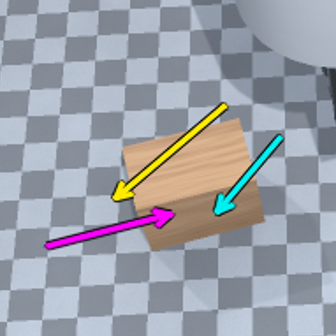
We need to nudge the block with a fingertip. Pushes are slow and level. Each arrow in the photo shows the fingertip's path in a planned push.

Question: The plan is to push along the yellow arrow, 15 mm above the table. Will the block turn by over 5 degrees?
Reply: Yes
